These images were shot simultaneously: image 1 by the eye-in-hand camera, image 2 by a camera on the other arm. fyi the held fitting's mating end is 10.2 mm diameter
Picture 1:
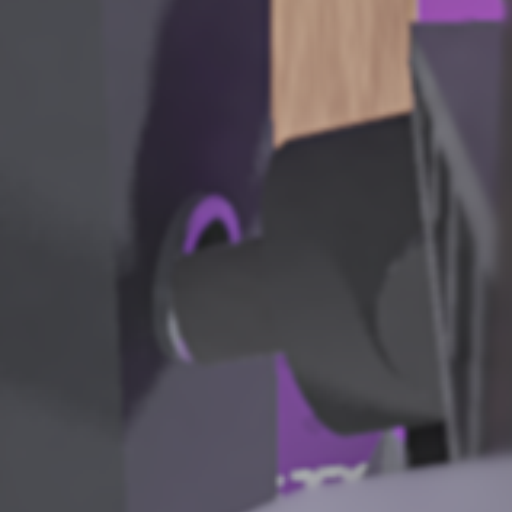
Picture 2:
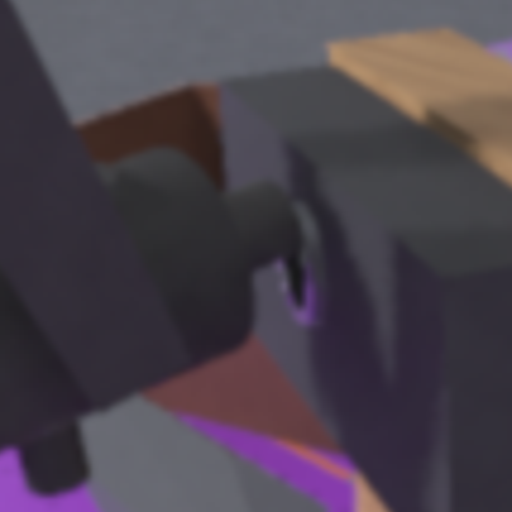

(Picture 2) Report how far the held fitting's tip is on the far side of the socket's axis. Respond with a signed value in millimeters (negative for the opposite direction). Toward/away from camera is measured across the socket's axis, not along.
-3

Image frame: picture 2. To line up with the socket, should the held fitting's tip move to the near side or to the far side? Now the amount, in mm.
far side, 3 mm

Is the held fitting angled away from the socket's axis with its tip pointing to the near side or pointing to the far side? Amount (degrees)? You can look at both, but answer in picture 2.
far side, 15 degrees

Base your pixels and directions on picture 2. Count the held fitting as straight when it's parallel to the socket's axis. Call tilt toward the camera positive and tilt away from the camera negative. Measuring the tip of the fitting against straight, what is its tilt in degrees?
-15°

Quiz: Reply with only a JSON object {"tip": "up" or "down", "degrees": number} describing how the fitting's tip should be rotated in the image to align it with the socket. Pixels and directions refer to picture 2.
{"tip": "down", "degrees": 12}

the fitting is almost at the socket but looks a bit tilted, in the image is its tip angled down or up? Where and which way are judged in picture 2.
its tip is angled up.
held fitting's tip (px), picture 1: [195, 309]
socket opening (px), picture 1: [208, 278]
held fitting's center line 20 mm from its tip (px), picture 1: [411, 267]
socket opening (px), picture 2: [293, 266]
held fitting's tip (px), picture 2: [277, 216]
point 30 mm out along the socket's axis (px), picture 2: [52, 303]
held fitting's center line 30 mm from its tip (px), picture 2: [61, 304]
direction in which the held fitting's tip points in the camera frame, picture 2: [0.86, -0.36, 0.35]
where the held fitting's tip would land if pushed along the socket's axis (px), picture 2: [291, 214]
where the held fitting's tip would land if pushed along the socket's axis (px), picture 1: [177, 306]

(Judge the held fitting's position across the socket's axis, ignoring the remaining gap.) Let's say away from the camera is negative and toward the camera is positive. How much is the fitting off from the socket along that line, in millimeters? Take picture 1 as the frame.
+6 mm
